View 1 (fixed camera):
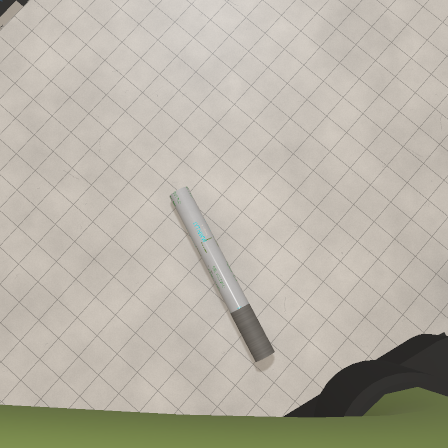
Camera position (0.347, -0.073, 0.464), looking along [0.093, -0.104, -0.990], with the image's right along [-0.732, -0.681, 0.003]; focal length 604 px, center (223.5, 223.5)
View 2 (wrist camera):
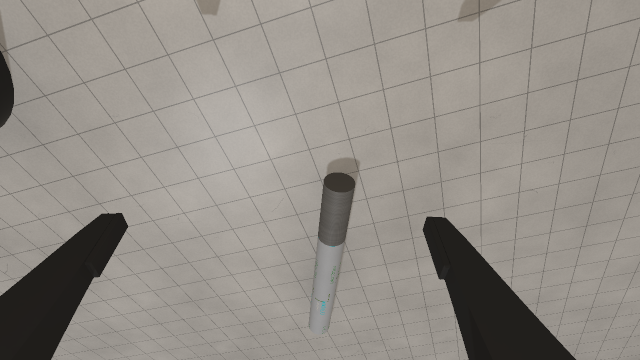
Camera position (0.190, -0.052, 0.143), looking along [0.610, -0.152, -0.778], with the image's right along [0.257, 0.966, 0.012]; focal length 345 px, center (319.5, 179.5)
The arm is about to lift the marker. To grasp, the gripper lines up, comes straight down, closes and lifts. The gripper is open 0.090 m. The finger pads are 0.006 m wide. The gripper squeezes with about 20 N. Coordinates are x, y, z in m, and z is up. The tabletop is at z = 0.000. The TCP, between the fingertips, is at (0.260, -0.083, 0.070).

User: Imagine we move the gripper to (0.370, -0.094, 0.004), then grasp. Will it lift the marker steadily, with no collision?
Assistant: Yes.

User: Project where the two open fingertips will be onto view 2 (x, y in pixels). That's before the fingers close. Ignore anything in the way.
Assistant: (256, 265) and (395, 266)

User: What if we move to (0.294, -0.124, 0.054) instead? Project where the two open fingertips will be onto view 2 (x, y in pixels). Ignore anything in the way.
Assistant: (105, 266) and (323, 267)

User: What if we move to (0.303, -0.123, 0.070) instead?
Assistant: (104, 313) and (333, 313)

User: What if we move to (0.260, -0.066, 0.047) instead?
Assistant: (198, 162) and (459, 166)

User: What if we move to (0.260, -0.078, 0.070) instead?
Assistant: (142, 215) and (443, 218)
